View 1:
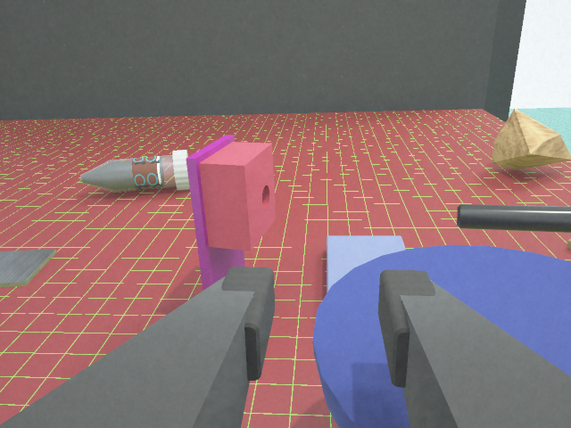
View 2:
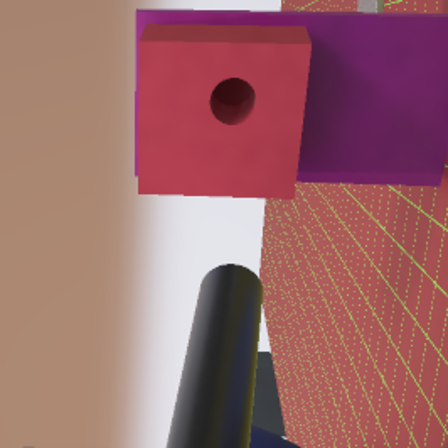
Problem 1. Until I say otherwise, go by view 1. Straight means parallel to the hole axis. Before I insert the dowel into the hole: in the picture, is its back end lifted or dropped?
Lifted
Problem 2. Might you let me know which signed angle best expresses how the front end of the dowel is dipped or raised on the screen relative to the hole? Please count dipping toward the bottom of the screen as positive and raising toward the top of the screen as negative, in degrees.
+2.8°
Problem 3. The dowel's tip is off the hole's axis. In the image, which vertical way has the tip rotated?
Down
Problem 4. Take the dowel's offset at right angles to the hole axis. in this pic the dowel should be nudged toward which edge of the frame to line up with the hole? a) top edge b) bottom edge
a
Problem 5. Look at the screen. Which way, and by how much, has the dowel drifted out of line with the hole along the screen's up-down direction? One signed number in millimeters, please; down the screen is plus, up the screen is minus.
+2.4 mm
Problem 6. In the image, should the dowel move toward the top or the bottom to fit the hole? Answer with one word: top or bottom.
top
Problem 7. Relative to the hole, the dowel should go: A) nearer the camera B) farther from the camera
B
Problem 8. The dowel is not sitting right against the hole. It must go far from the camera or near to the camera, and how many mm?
Far from the camera, by 5.8 mm.
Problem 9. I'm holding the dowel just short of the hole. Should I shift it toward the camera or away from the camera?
I should shift it away from the camera.
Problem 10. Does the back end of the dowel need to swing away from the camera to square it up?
Yes
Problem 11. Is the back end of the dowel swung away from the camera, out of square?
No
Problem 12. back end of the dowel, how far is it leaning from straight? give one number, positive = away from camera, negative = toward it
-4.3°
